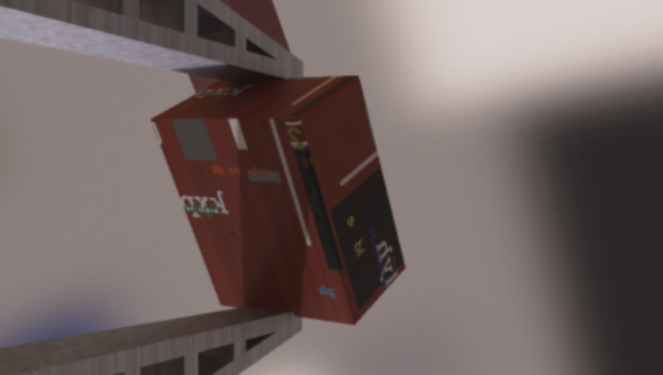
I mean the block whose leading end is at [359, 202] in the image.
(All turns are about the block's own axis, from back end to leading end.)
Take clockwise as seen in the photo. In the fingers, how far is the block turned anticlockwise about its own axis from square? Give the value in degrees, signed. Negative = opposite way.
28
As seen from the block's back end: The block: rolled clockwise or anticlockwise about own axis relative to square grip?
Clockwise
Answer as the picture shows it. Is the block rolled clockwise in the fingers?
No
